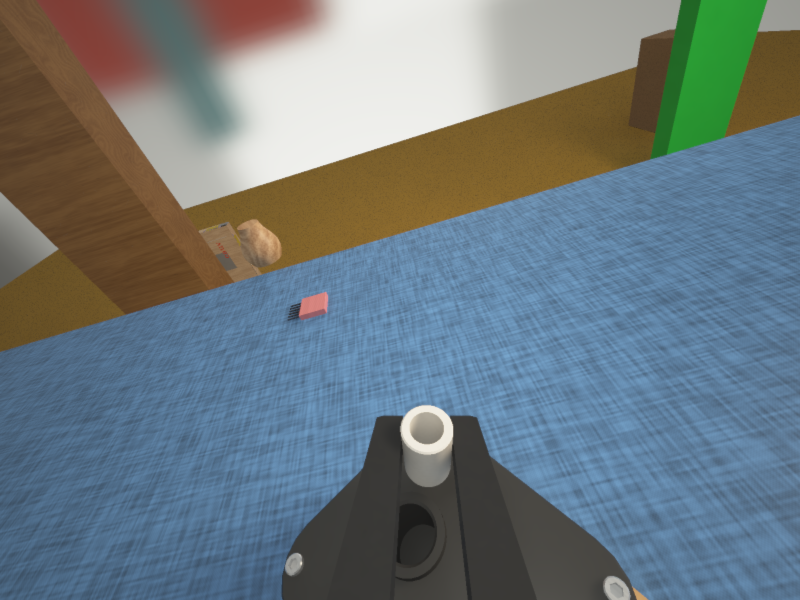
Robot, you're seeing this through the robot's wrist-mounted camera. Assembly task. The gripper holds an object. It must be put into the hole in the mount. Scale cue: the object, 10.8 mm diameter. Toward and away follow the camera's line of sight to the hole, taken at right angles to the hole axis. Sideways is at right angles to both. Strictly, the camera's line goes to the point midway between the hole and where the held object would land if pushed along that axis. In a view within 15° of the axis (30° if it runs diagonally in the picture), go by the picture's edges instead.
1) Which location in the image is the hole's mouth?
[408, 531]
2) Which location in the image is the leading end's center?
[427, 462]
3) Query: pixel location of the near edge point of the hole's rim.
[421, 559]
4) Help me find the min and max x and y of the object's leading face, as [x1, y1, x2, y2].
[404, 440, 450, 486]
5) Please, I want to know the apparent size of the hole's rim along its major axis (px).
62 px
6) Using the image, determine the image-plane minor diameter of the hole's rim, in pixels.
51 px
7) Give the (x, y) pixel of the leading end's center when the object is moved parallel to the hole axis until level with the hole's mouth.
[430, 468]
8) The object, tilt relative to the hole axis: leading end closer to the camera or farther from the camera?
Farther
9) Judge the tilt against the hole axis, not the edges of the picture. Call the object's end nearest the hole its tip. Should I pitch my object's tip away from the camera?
No.
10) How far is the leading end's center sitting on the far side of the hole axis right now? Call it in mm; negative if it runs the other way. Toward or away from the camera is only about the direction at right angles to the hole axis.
8.3
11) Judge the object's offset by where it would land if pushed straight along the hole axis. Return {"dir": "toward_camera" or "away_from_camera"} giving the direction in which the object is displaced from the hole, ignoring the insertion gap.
{"dir": "away_from_camera"}
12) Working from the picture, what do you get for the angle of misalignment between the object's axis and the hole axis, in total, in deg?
11 deg
